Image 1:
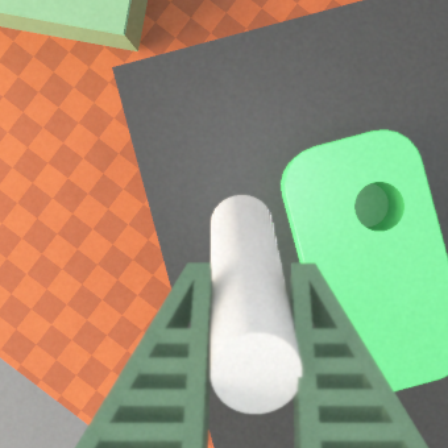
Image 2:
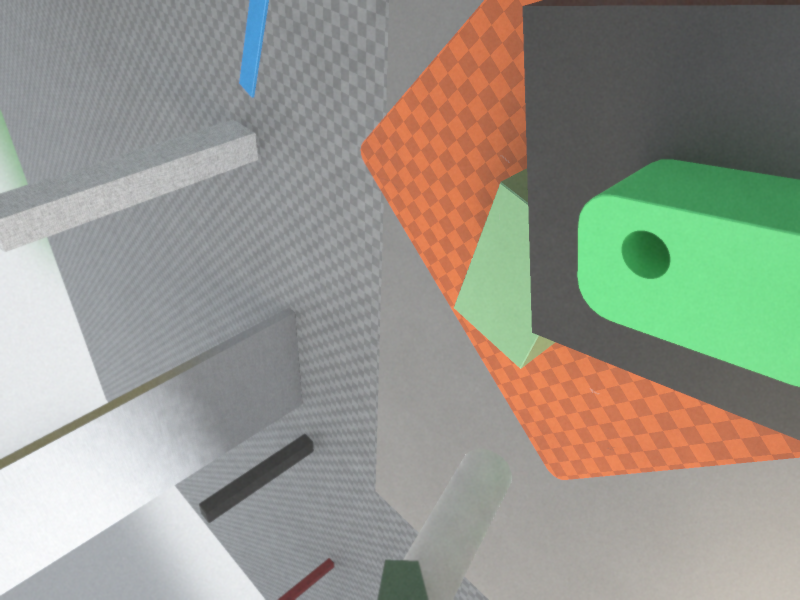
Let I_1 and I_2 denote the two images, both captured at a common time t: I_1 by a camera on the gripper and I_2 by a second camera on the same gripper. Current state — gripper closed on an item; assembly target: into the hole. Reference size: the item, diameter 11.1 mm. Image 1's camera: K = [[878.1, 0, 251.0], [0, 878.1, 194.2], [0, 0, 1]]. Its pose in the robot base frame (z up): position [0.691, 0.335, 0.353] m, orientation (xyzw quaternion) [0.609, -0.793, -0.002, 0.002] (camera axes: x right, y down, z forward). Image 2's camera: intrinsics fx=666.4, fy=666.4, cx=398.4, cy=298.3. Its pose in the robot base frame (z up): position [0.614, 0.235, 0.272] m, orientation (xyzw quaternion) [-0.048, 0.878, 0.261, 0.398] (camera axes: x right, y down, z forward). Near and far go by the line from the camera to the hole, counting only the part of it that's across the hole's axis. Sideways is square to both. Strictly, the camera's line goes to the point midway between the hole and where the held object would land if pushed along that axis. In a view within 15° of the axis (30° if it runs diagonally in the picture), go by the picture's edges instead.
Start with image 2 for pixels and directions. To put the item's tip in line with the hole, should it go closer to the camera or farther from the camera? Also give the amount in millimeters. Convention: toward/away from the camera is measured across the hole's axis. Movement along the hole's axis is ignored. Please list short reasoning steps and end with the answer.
Tip at [489, 466], hole at [645, 254]
Gap along the axis ≈ 48.8 mm
Pushed straight in, it lands at [614, 359]
Its miss has a component of 92.4 px farther from the camera
Scale that way ≈ 3.22 px/mm
Offset = 92.4 / 3.22 = 28.7 mm
So: 28.7 mm closer
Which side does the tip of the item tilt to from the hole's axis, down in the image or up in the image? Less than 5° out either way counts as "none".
Up
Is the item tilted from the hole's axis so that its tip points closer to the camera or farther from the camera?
Farther
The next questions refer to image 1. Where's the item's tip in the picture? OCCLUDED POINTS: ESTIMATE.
[241, 222]
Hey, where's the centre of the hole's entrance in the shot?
[379, 206]
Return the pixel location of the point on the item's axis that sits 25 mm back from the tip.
[247, 278]
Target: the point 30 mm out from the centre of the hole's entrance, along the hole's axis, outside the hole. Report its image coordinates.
[401, 209]
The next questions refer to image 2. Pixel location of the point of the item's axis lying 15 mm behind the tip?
[460, 519]
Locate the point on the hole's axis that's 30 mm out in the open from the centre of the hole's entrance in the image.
[566, 313]
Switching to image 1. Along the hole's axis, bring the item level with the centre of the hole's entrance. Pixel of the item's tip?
[243, 214]
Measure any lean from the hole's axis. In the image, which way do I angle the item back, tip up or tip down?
Tip down
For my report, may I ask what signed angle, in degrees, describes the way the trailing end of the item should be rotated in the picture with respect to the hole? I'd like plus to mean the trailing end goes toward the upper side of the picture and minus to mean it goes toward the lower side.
+18°
